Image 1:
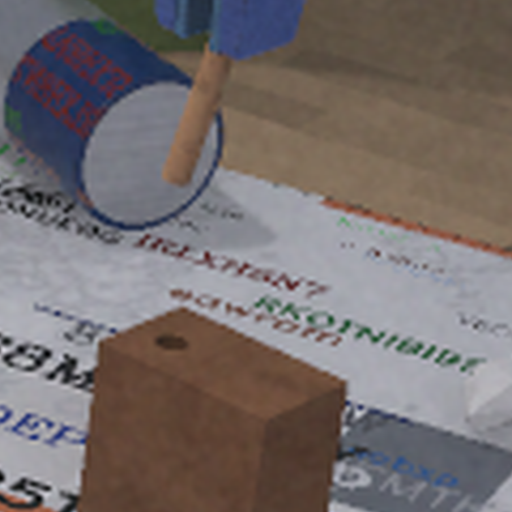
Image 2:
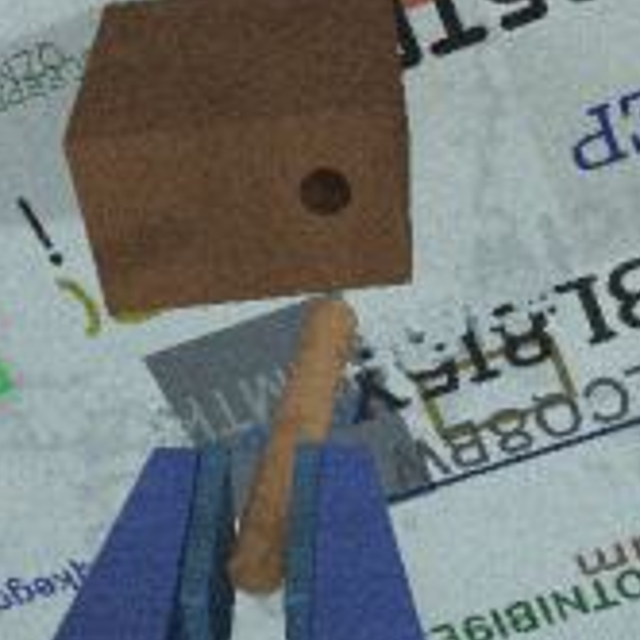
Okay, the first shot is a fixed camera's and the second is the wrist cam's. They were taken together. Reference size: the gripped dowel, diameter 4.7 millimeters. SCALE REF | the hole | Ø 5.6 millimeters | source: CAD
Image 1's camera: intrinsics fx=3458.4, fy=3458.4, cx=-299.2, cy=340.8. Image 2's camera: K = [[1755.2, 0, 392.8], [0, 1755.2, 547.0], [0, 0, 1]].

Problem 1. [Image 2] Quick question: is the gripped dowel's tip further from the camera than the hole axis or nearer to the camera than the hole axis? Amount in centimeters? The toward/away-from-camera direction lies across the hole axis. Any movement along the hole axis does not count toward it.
nearer, 0.26 cm

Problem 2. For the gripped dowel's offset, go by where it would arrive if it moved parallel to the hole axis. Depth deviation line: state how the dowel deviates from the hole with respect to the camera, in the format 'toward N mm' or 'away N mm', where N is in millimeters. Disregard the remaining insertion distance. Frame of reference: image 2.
toward 2.6 mm

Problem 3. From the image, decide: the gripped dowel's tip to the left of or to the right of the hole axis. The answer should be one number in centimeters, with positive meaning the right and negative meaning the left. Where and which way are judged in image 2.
+0.14

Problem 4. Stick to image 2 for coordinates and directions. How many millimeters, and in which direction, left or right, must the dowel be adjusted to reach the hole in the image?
1.4 mm, left

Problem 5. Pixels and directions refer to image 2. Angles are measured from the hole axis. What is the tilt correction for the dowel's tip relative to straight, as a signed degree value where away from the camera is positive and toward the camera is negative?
+6°
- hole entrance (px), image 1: (172,342)
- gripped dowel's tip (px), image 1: (175,178)
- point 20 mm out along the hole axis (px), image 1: (187,229)
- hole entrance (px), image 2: (325,192)
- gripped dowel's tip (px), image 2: (333,318)
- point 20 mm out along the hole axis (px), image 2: (319,292)
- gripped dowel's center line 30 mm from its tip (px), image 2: (262,548)
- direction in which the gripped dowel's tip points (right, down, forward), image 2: [0.16, -0.70, 0.69]
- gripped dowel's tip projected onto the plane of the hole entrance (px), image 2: (340,170)
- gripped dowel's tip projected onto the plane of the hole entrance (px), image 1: (153,342)
